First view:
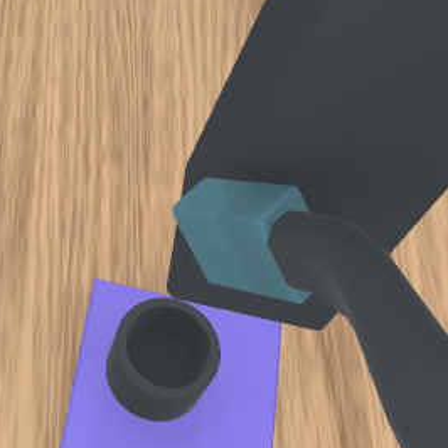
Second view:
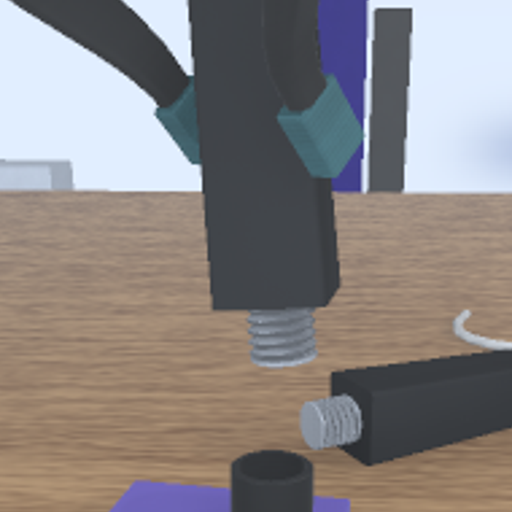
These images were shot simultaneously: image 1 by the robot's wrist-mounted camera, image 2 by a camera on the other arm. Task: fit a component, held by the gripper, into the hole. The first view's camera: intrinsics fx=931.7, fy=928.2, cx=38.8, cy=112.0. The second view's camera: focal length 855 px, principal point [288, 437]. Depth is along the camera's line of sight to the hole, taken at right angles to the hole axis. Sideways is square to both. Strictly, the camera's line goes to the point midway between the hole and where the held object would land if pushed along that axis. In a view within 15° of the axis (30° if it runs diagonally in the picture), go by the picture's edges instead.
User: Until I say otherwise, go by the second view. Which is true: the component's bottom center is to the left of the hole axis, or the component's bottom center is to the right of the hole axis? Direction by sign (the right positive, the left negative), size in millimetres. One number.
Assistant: 3
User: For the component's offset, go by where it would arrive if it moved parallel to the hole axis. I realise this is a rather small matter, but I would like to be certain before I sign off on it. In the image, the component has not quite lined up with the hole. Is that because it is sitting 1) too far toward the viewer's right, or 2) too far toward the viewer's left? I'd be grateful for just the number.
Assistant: 1
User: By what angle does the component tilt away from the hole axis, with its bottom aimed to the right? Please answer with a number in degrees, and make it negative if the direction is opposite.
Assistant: 5
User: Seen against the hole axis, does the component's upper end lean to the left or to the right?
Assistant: left
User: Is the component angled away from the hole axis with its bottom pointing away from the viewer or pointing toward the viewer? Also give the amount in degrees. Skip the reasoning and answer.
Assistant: 2° toward
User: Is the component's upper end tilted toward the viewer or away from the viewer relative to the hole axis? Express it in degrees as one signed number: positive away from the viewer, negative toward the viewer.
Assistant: 2
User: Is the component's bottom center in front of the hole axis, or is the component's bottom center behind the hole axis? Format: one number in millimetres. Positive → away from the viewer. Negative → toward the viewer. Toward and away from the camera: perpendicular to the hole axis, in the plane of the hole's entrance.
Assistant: -6
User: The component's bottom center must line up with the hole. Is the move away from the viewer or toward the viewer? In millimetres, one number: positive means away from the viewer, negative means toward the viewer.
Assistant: 6
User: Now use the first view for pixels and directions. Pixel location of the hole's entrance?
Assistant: [168, 346]
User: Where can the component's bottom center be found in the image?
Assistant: [234, 270]
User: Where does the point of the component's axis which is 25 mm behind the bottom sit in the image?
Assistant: [271, 213]
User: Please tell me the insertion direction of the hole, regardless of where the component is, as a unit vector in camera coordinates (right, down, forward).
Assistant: [-0.07, 0.56, 0.83]
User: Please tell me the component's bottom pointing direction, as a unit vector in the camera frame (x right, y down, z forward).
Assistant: [-0.04, 0.49, 0.87]
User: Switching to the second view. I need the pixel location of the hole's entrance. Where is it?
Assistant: [271, 465]
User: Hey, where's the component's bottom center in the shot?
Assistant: [284, 358]
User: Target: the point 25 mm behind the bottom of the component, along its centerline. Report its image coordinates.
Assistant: [275, 248]
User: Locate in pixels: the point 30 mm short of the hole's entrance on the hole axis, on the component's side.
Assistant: [271, 350]
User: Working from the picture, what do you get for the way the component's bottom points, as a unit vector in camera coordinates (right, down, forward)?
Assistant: [0.08, 0.93, 0.35]
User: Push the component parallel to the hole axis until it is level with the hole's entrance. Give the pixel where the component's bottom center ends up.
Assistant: [284, 476]
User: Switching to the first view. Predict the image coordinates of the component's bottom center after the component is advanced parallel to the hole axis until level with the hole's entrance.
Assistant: [197, 332]
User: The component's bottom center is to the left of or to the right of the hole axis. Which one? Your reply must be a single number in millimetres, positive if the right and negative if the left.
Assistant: 4
